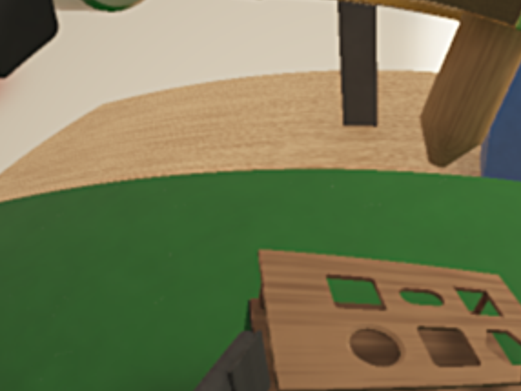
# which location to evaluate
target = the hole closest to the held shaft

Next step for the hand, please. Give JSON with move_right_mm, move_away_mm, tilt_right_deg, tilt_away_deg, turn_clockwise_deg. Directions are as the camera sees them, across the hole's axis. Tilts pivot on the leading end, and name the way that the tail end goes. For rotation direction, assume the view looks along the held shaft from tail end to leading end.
{"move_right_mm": 4.9, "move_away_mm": -5.6, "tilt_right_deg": 0, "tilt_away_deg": 0, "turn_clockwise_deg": 0}
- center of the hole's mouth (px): x=376, y=344
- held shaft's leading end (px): x=436, y=164
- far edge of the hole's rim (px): x=382, y=329
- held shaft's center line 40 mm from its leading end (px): x=487, y=48
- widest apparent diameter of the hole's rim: 54 px
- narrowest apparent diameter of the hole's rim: 34 px
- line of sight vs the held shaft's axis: 75°
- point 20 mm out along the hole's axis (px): x=392, y=305
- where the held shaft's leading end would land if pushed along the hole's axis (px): x=367, y=331
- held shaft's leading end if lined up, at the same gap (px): x=449, y=174
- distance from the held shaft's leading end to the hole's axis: 7 mm
